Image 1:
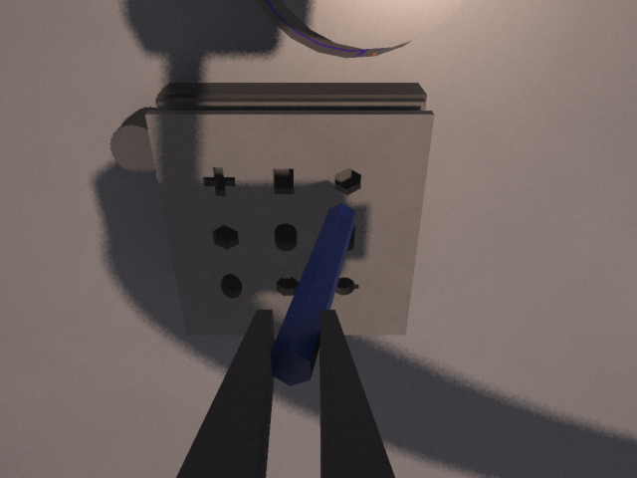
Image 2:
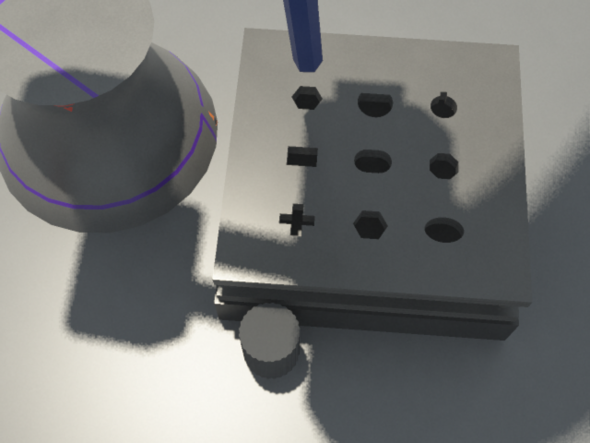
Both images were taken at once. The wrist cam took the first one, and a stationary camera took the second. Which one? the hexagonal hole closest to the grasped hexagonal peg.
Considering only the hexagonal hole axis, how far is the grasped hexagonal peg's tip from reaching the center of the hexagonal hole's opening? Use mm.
27.8 mm
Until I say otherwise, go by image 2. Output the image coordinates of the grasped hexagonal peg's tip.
[307, 60]
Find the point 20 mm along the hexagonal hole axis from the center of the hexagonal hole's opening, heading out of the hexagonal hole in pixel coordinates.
[307, 65]
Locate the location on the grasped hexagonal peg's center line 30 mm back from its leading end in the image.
[302, 16]
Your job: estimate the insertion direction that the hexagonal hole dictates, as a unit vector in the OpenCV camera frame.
[-0.01, 0.40, 0.91]
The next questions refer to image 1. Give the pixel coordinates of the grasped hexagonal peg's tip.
[342, 216]
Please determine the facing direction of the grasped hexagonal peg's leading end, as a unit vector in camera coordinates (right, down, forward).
[0.19, -0.47, 0.86]
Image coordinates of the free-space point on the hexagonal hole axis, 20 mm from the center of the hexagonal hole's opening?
[350, 205]
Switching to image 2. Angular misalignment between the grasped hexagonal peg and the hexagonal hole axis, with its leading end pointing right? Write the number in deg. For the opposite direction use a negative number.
4
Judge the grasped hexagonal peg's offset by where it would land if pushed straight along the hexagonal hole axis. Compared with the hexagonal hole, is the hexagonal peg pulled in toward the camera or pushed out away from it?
Pulled in
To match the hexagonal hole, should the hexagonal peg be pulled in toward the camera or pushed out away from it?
Pushed out
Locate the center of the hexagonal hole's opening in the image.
[307, 97]
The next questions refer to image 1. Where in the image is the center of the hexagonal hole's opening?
[347, 181]
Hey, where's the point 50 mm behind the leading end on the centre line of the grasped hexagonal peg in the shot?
[313, 298]
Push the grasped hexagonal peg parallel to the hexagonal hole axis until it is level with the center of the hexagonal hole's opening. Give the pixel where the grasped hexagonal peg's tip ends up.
[338, 182]
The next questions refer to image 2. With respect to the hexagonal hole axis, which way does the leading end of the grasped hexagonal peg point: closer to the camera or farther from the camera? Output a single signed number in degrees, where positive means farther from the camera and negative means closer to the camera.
11
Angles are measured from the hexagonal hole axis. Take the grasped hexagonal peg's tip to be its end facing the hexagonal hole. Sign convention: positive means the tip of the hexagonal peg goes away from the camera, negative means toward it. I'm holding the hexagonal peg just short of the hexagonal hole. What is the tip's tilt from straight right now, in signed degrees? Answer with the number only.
11
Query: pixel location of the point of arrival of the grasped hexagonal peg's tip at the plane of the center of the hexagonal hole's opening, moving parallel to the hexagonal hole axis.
[306, 105]
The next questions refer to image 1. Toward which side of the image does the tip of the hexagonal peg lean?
Right
